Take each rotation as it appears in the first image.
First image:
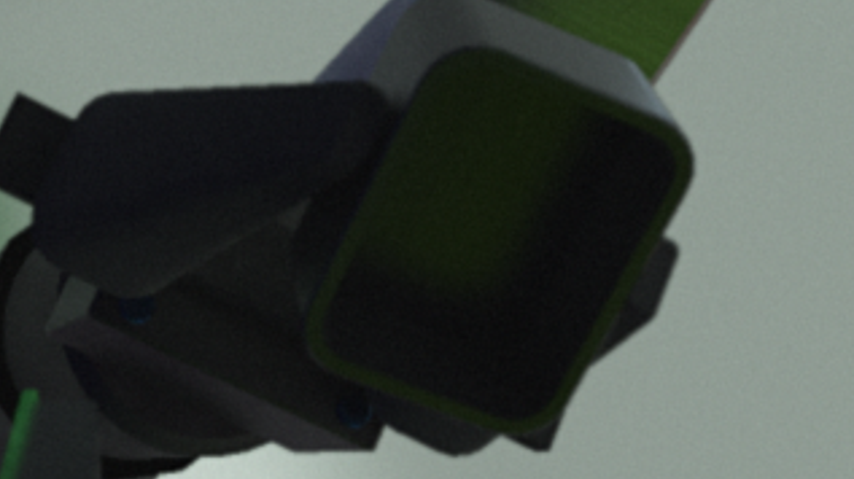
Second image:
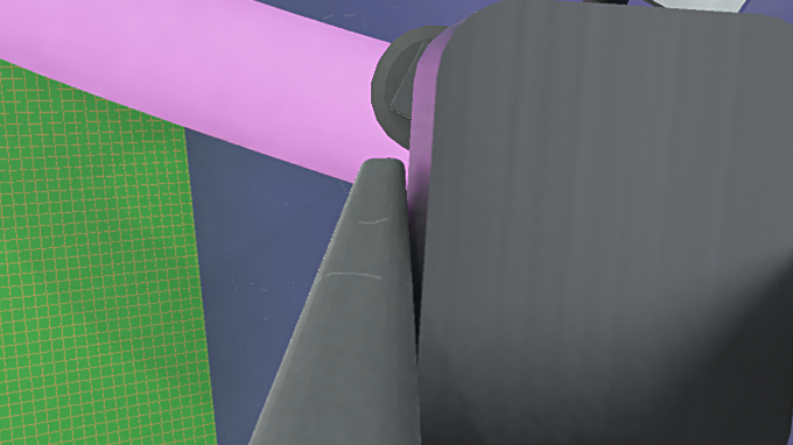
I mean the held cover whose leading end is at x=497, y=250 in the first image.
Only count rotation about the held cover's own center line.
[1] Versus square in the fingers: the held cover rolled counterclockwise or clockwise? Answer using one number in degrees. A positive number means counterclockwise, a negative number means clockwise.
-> 5
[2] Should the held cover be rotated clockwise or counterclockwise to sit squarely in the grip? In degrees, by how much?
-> 5 degrees clockwise
